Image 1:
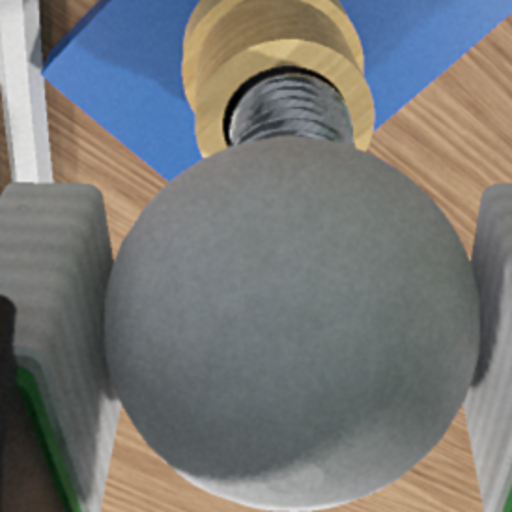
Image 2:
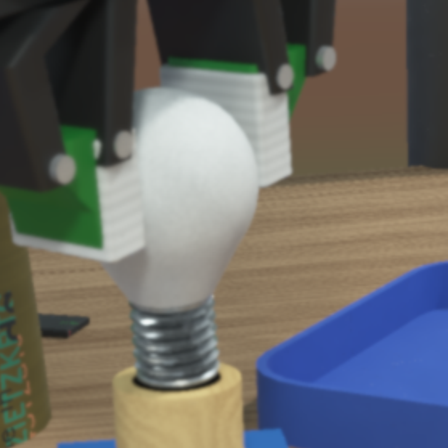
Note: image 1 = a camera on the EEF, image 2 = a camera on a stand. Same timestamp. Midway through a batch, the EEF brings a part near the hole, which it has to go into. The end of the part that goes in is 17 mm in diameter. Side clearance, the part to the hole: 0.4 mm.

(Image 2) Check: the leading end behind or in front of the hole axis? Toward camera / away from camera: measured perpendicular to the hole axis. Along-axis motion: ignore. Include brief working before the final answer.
Image 2: leading end at [177, 371], hole at [176, 378]
Image 1: leading end at [292, 125], hole at [285, 124]
Let g be the gap along the axis, d the offset away from image 2's camera, and s the offset to the right in image 2
s ≈ 0.2 mm
In image 2 it looks 1.3 mm out along the axis: 0.95 g + 0.3 d = 1.3
In image 1 it looks 0.8 mm across the axis (right is positive): 0.88 d + 0.47 s = 0.8
Solving: g = 1.1 mm, d = 0.8 mm
Answer: behind
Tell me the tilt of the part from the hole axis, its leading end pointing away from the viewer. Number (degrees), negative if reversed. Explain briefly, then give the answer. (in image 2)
Leading end at [177, 371]
50 mm back along its center line: [155, 125]
If it were straight, that would be at [166, 118]
The difference has a component of 4.6 px toward the viewer
At about 0.8 px/mm, that's 4.6 / 0.8 = 5.7 mm
Its rear end leans asin(5.7 / 50) = 7° that way, so its leading end points away from the viewer
Answer: +7
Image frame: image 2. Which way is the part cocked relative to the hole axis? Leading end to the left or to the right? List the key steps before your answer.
Leading end at [177, 371]
50 mm back along its center line: [155, 125]
If it were straight, that would be at [166, 118]
The difference has a component of 10.4 px to the left
At about 5.35 px/mm, that's 10.4 / 5.35 = 1.9 mm
Its rear end leans asin(1.9 / 50) = 2° that way, so its leading end points to the right
Answer: right
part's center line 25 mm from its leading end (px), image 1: [292, 238]
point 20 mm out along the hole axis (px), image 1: [303, 203]
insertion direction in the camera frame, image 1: [-0.11, -0.45, 0.89]
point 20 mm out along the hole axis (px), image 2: [172, 279]
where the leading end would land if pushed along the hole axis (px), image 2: [177, 377]
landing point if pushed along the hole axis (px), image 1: [291, 121]
